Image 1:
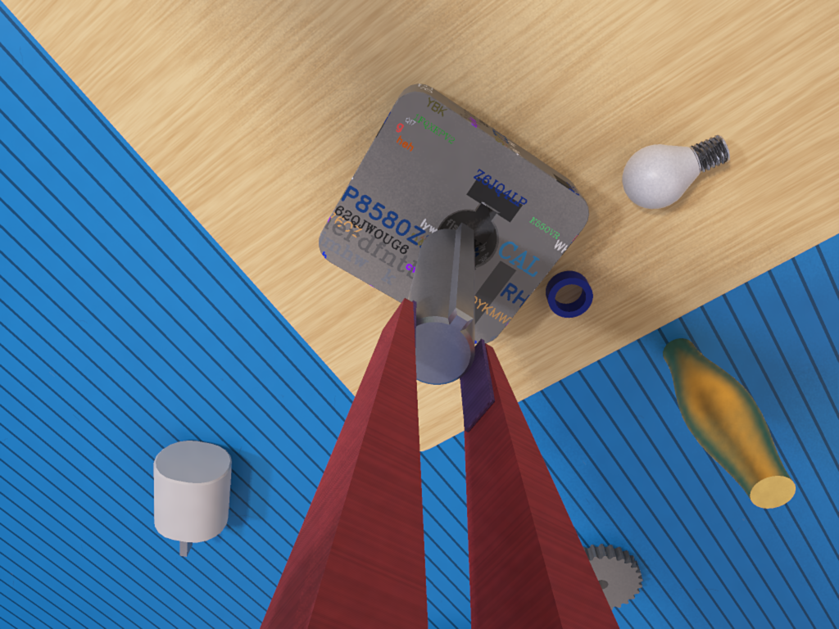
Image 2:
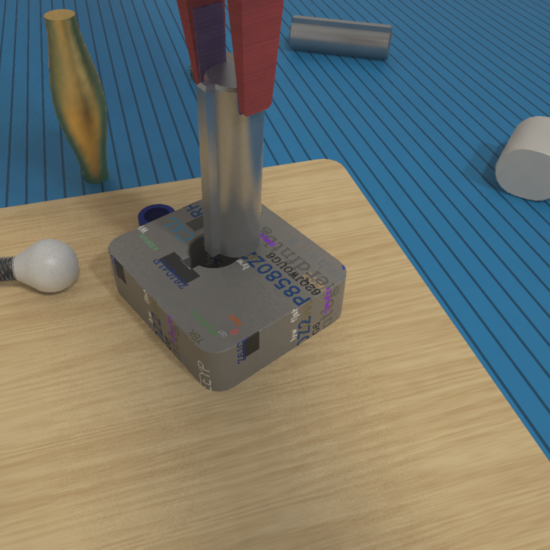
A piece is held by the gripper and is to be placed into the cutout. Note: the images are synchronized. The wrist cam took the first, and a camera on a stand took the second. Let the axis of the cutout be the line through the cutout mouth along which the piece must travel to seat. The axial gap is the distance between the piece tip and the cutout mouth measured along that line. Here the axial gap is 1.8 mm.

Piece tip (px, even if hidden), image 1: (447, 254)
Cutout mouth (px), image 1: (467, 240)
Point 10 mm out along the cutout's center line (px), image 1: (467, 248)
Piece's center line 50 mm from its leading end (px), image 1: (441, 306)
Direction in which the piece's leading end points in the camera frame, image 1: [0.08, -0.44, 0.90]
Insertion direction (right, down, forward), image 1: [0.04, -0.46, 0.89]
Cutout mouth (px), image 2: (214, 249)
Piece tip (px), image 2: (235, 242)
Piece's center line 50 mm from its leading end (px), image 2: (235, 149)
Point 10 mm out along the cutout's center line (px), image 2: (213, 232)
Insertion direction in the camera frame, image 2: [-0.01, 0.73, 0.68]
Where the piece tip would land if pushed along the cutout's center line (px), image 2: (235, 245)
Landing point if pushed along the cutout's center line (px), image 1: (447, 252)
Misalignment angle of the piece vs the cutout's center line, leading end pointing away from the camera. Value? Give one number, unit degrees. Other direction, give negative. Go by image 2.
2.1
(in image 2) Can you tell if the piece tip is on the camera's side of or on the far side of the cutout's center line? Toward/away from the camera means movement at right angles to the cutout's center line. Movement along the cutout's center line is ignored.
Far side
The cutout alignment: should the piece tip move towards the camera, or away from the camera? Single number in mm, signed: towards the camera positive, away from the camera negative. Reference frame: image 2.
2.0
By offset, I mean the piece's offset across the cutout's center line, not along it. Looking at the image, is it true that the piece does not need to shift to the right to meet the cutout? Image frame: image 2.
Yes
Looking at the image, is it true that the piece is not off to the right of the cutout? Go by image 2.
No
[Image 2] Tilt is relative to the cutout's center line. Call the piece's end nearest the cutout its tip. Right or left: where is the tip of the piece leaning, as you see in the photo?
left
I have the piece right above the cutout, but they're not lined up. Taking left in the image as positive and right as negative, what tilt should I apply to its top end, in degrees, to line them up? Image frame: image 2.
1.5°
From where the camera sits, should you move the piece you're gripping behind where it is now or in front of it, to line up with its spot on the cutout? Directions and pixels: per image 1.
In front
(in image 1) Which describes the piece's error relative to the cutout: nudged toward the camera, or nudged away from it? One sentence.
It's nudged away from the camera.
